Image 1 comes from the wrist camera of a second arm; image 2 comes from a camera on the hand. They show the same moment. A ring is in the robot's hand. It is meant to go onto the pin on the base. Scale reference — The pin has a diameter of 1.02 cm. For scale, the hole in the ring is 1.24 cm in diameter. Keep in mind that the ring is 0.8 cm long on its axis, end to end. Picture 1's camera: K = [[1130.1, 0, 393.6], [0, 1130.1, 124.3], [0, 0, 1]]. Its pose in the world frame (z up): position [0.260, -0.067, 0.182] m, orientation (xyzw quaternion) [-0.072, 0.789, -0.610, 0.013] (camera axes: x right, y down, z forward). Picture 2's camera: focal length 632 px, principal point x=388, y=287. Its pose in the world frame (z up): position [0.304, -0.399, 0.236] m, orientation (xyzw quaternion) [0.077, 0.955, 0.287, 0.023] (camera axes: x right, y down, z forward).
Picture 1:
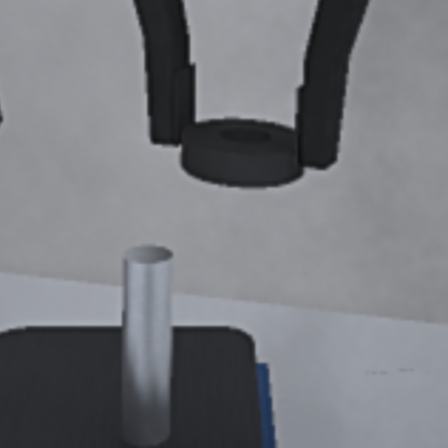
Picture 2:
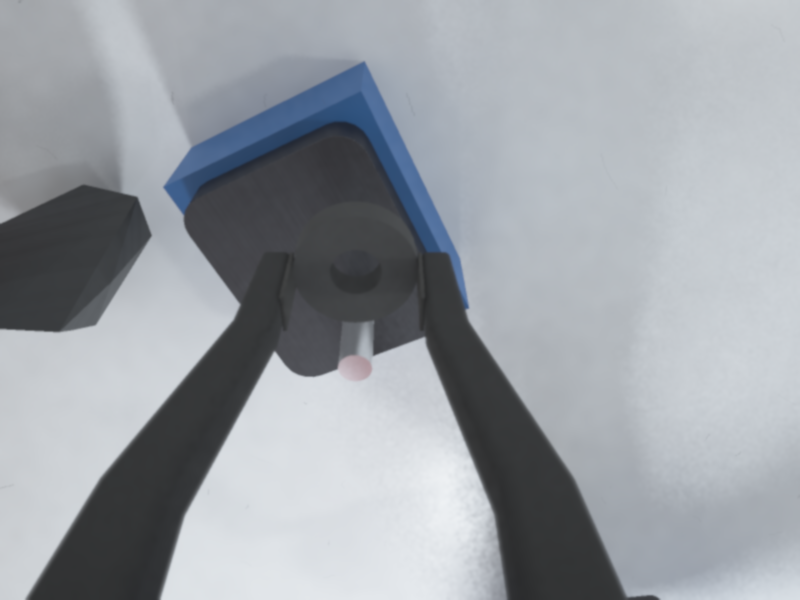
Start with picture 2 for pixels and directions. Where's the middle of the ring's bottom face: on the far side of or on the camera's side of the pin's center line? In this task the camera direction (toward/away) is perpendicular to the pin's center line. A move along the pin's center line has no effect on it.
camera's side

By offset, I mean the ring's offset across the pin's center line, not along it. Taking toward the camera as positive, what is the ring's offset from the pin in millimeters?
43.1 mm

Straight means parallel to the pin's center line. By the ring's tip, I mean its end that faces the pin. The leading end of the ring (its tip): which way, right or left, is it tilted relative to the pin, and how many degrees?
Left, 2.1°

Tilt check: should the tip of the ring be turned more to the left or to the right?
right
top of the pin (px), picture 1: x=148, y=254
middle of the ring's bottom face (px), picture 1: x=243, y=168
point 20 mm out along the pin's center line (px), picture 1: x=149, y=162
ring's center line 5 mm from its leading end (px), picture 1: x=244, y=148
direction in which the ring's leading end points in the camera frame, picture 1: [-0.10, 0.96, 0.27]
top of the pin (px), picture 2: x=355, y=368
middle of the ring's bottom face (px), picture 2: x=356, y=255
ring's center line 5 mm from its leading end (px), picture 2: x=356, y=265
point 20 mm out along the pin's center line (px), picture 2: x=351, y=417
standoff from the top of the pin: 7.2 mm
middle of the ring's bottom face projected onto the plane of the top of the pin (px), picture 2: x=357, y=241
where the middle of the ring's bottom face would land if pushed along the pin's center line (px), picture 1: x=242, y=196

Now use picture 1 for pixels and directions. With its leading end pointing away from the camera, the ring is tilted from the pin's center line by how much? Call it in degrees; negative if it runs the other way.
0.9
